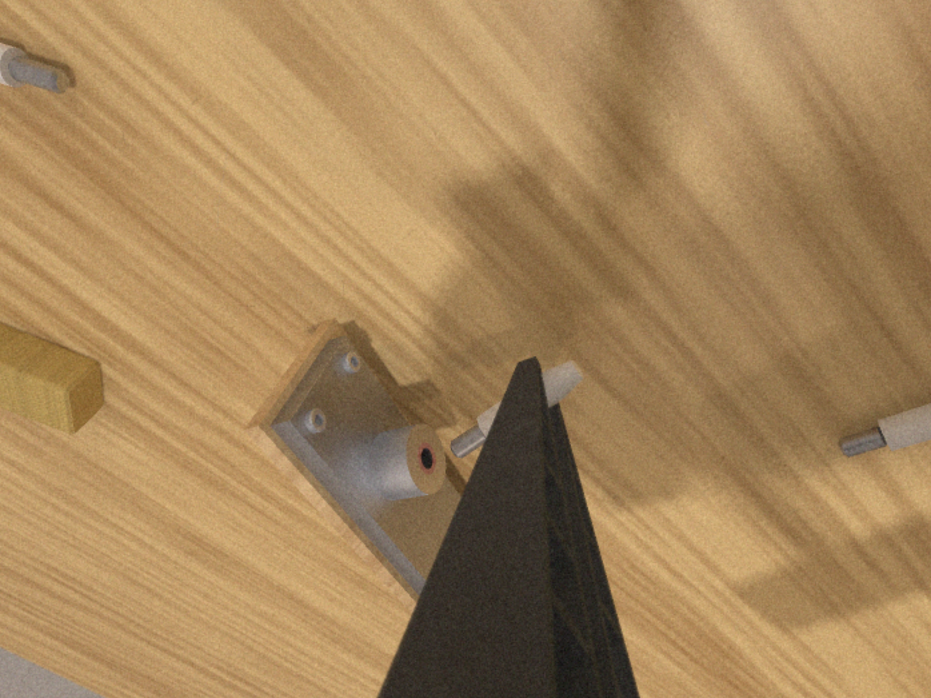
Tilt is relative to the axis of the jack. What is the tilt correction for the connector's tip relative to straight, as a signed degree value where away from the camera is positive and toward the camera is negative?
+4.8°
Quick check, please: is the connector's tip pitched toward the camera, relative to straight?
Yes
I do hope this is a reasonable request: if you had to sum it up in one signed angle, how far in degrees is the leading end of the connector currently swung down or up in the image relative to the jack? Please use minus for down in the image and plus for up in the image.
-20.9°
